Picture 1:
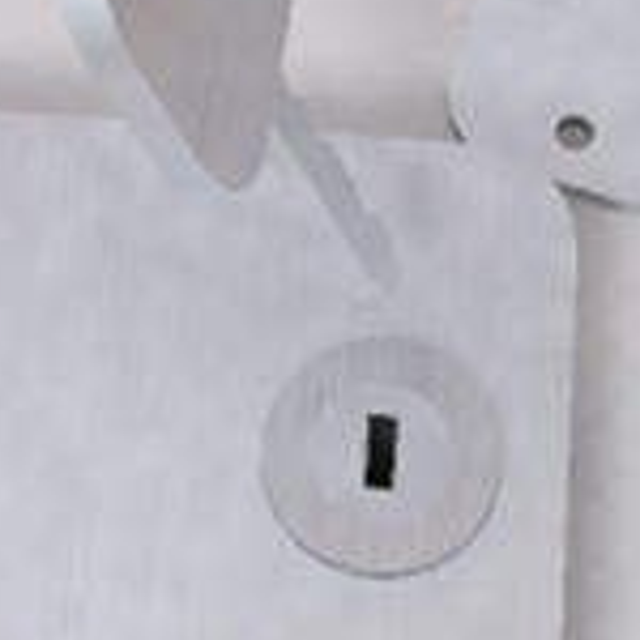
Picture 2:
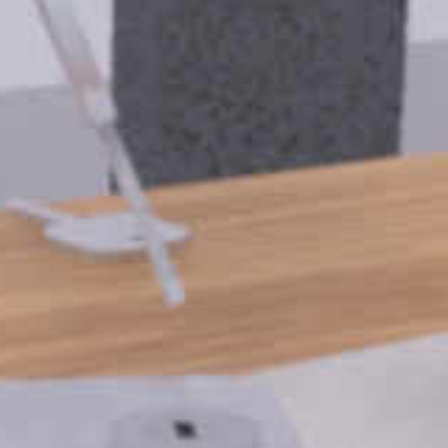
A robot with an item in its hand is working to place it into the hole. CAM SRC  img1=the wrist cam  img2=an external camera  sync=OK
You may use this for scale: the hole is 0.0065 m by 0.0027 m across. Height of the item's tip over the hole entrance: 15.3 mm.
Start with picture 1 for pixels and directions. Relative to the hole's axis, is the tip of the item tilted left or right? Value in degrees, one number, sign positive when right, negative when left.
21
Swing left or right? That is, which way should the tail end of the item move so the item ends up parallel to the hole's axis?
right
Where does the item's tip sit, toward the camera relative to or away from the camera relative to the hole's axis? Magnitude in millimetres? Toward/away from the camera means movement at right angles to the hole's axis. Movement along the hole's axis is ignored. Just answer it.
away, 9 mm
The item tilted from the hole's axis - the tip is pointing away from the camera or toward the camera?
toward
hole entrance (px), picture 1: (380, 452)
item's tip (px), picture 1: (386, 285)
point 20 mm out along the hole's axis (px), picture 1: (382, 375)
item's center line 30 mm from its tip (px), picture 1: (238, 52)
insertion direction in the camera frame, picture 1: [0.07, 0.45, 0.89]
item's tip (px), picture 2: (177, 302)
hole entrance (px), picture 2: (185, 429)
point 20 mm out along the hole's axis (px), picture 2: (188, 287)
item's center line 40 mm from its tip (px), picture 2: (64, 30)
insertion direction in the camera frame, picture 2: [0.05, 0.92, 0.38]
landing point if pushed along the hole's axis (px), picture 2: (175, 407)
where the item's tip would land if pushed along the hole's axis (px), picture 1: (385, 348)
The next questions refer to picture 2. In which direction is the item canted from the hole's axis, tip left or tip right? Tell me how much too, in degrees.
right, 24°
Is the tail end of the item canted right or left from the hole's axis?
left
